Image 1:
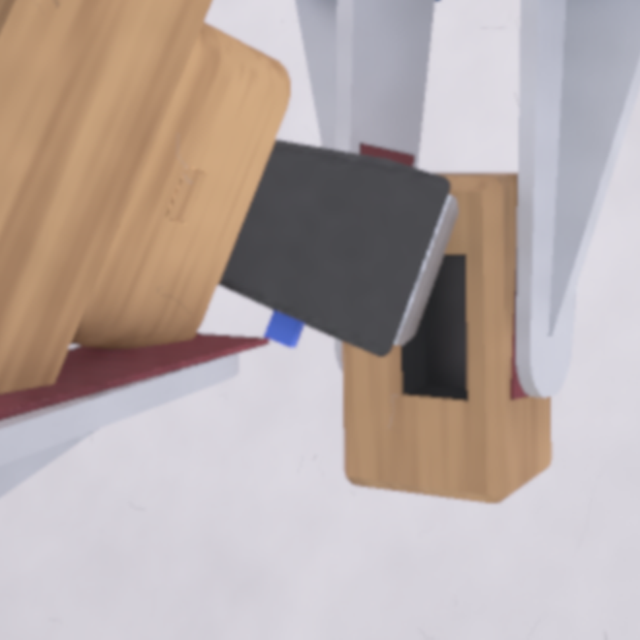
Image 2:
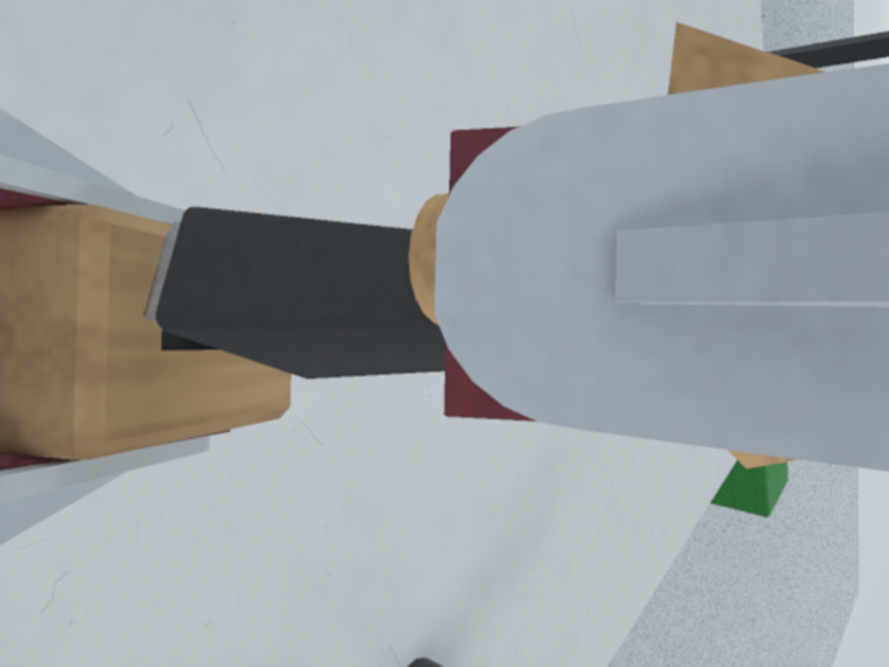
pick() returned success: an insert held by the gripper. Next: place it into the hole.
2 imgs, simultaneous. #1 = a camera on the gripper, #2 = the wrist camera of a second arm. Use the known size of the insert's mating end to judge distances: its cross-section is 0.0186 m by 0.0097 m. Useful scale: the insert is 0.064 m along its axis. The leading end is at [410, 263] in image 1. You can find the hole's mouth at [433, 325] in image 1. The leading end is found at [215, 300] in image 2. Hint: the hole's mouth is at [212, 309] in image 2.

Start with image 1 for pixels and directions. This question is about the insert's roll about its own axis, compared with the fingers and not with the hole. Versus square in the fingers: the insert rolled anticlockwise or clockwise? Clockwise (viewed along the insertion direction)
clockwise
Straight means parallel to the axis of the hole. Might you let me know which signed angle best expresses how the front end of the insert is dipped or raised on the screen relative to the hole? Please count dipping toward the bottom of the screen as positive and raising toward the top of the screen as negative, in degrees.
+16°
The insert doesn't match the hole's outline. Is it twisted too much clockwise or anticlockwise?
clockwise
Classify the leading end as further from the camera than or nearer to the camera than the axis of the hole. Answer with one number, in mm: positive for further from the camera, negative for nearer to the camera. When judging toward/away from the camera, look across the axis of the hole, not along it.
-2.9
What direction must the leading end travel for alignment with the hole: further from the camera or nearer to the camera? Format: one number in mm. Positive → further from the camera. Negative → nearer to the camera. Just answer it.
2.9
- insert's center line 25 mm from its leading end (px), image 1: [279, 222]
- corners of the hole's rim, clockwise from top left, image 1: [399, 252], [466, 254], [468, 401], [401, 395]
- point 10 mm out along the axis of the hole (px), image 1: [390, 339]
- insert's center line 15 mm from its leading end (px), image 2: [322, 302]
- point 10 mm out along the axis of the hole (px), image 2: [286, 310]
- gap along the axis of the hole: 6.1 mm
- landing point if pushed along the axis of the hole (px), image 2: [166, 299]
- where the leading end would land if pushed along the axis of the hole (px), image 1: [436, 258]
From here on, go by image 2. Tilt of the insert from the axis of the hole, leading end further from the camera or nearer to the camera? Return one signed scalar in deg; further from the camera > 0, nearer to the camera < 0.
16
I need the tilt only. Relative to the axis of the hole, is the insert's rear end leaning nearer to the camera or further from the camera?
nearer
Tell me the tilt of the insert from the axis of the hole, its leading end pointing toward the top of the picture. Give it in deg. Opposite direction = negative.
1
